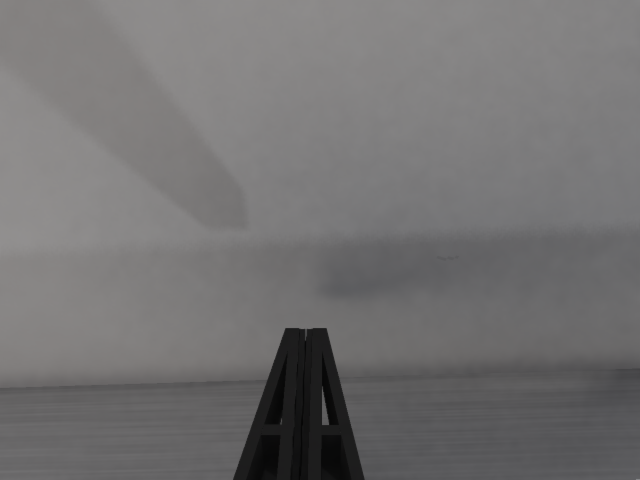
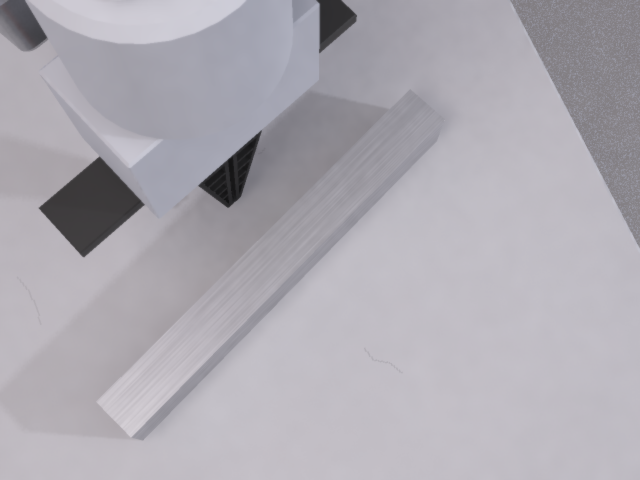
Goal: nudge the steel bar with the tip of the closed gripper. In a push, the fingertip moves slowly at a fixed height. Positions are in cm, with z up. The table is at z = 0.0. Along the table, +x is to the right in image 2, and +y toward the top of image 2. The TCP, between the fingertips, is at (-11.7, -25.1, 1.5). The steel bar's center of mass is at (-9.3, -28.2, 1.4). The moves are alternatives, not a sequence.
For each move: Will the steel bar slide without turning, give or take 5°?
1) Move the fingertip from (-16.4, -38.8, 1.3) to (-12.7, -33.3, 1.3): Yes
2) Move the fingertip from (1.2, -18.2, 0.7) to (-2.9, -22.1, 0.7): Yes
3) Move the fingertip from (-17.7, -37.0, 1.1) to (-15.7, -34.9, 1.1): Yes
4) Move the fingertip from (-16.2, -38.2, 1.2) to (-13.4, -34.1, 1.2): Yes
